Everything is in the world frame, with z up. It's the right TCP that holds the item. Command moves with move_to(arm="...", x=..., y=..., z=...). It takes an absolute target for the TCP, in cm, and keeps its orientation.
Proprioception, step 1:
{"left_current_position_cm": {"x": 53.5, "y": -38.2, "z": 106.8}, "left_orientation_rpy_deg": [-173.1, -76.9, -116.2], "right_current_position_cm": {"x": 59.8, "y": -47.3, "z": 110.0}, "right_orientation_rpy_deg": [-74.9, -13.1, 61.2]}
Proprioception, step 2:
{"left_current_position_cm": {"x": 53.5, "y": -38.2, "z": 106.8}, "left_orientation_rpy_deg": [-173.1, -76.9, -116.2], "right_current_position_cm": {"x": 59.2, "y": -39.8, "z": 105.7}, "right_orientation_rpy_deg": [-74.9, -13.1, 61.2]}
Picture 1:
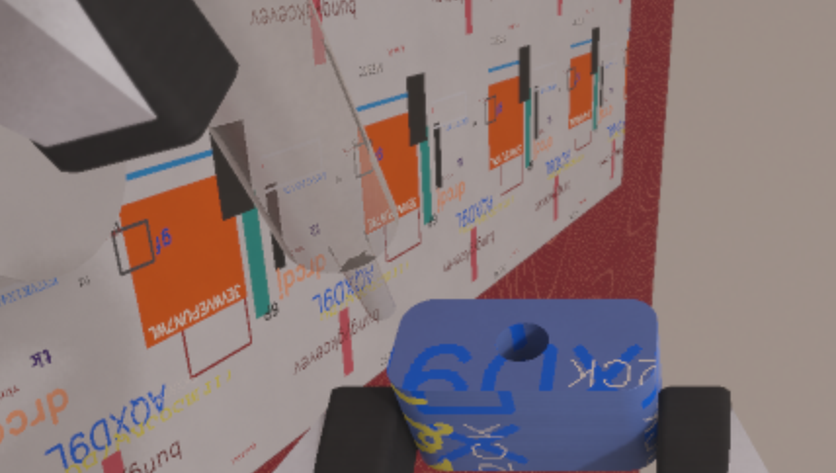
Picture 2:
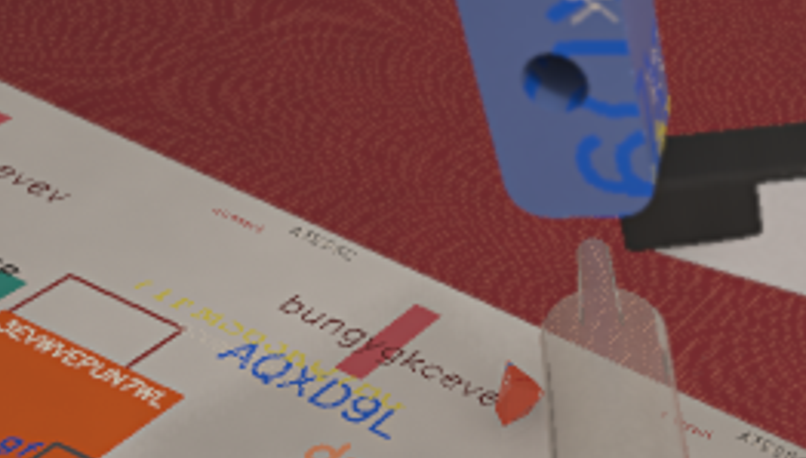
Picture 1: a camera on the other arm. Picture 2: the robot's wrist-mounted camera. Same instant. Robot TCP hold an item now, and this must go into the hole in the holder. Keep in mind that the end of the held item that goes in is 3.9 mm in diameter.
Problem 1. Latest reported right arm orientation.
[-74.9, -13.1, 61.2]

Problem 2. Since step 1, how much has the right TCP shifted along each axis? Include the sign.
{"x": -0.6, "y": 7.5, "z": -4.3}
